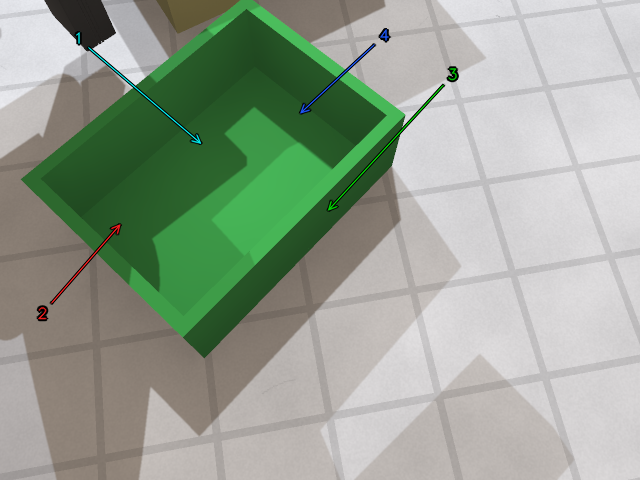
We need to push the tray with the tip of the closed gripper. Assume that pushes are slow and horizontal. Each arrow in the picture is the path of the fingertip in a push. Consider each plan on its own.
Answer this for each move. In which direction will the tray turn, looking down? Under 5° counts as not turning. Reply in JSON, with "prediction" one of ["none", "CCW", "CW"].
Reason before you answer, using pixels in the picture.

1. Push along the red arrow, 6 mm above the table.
Center of mass: (227, 177)
Path: (51, 302) to (119, 225)
Looking along the push, its line passes 21 mm left of the center of mass.
Pushing on the left turns it clockwise.
Answer: {"prediction": "CW"}

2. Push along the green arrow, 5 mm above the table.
Center of mass: (227, 177)
Path: (443, 85) to (328, 209)
Looking along the push, its line passes 30 mm left of the center of mass.
Pushing on the left turns it clockwise.
Answer: {"prediction": "CW"}
